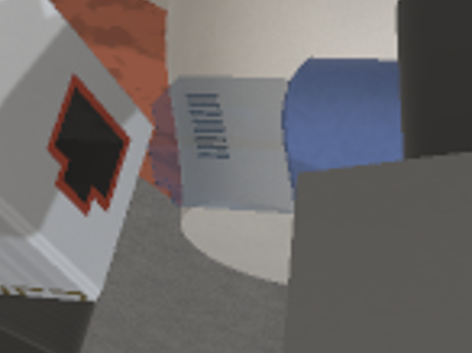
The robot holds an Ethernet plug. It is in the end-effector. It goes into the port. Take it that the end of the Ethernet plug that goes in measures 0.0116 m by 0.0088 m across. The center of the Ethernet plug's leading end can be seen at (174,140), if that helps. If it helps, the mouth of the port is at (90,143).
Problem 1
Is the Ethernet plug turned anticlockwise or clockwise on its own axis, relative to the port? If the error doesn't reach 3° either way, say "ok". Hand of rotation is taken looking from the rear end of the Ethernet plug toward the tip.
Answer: Clockwise

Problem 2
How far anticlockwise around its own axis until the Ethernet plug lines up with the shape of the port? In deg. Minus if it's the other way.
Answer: 32.5

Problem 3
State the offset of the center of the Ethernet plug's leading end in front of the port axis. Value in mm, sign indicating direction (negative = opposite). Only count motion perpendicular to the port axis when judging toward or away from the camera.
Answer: -0.3

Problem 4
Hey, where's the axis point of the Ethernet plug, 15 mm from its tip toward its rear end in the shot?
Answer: (309,146)

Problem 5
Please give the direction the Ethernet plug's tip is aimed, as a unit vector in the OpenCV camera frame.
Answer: [-0.93, -0.02, 0.36]

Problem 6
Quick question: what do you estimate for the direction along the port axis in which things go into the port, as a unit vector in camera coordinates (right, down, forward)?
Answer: [-0.93, -0.02, 0.36]

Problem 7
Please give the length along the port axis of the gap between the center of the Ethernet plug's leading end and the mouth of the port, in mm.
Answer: 9.7

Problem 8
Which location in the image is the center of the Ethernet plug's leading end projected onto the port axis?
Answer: (173,148)

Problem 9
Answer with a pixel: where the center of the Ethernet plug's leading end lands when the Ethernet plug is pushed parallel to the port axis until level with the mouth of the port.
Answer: (92,136)
